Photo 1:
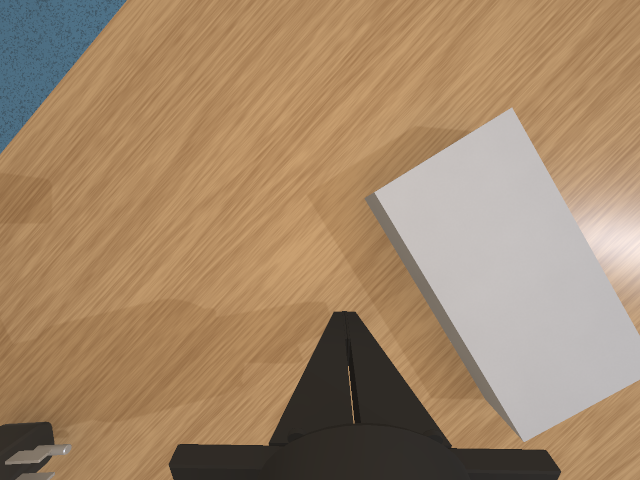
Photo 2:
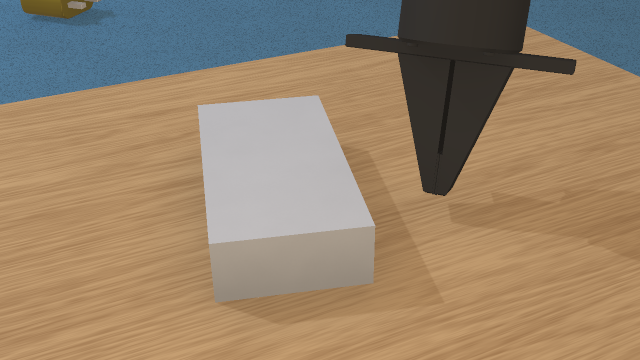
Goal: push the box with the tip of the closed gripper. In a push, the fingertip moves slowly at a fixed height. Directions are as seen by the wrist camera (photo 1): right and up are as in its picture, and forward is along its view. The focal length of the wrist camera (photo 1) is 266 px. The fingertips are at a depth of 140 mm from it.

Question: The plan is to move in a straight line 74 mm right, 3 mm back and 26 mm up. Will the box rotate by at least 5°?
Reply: No.

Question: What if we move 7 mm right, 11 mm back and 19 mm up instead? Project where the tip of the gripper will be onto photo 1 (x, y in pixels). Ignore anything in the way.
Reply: (360, 291)
